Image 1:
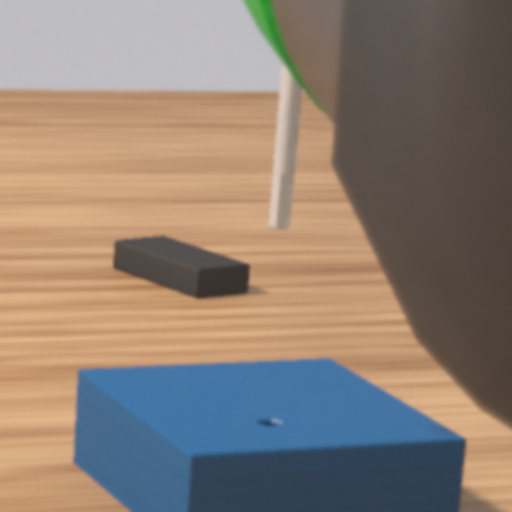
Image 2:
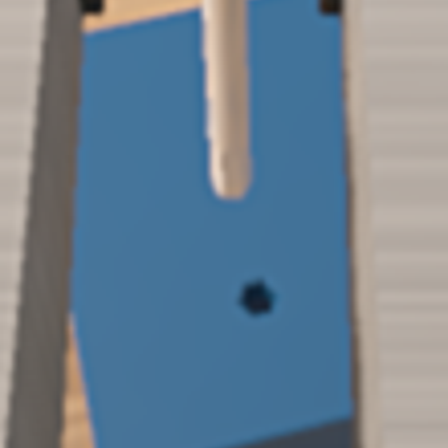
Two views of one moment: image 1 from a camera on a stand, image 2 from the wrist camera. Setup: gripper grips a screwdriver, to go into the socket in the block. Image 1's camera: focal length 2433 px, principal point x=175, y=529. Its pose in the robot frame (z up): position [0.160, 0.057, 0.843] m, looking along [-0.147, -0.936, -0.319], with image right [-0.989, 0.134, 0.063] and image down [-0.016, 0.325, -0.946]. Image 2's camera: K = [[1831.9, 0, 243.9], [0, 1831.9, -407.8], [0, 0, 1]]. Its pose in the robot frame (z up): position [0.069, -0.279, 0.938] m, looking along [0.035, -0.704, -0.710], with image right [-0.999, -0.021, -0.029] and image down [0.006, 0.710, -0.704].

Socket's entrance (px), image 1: x=270, y=422
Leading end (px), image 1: x=279, y=227
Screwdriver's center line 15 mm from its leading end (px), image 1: x=286, y=145
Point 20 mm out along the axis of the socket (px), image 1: x=278, y=319
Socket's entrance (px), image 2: x=259, y=297
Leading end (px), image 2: x=231, y=184
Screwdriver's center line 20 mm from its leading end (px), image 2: x=227, y=84
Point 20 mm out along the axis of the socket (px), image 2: x=255, y=222
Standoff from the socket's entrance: 38.1 mm
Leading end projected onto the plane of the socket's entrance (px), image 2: x=242, y=333
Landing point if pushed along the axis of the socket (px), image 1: x=263, y=428
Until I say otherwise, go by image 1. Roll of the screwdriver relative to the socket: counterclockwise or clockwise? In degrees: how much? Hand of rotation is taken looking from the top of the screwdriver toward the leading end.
Can't tell exactly from this view: somewhere between 23° clockwise and 7° counterclockwise. I'd look again from closer, or from another side.
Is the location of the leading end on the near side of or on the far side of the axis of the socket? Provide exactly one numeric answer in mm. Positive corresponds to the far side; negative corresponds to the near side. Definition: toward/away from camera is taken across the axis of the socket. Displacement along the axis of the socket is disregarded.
-4.7
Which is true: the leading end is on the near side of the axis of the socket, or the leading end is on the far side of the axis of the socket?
Near side
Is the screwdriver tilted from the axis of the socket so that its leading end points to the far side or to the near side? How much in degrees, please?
1° to the near side
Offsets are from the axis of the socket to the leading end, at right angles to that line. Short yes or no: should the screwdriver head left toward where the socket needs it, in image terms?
No
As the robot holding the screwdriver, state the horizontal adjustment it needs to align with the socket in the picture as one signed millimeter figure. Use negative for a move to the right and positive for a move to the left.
-1.1 mm
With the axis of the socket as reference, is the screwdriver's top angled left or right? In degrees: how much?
1° right
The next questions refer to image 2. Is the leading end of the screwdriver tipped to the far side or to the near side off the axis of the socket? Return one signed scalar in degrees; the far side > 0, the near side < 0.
-1
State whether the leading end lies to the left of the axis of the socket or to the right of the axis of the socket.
Left
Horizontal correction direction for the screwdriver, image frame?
right
